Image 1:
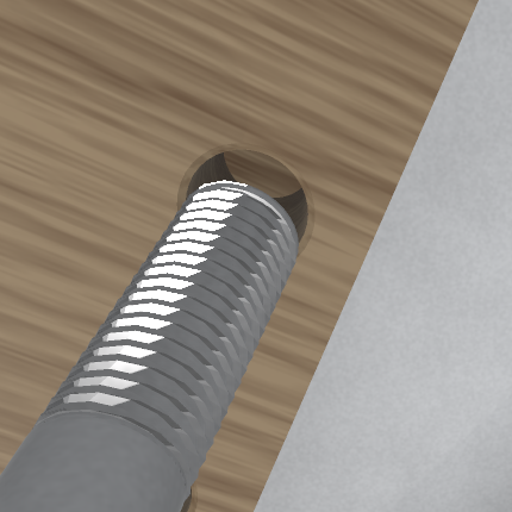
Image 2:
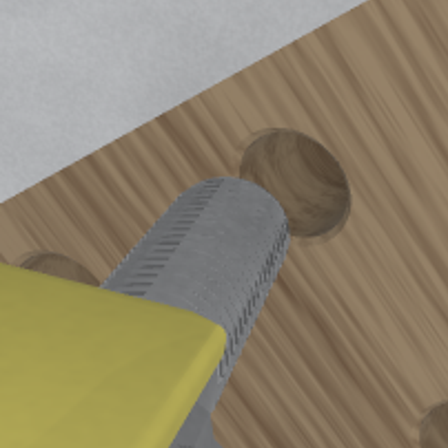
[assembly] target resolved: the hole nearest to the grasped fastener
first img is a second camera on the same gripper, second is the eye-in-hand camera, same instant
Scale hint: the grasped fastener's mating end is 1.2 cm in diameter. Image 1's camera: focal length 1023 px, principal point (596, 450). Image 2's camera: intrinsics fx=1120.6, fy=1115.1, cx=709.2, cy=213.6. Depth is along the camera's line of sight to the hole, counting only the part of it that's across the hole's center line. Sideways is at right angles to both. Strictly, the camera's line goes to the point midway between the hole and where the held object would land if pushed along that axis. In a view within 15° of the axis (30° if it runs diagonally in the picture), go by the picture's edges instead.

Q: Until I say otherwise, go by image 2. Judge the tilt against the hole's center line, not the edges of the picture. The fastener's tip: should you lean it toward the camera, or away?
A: toward

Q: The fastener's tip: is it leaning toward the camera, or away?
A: away

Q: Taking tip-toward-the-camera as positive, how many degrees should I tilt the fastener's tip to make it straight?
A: 21 degrees
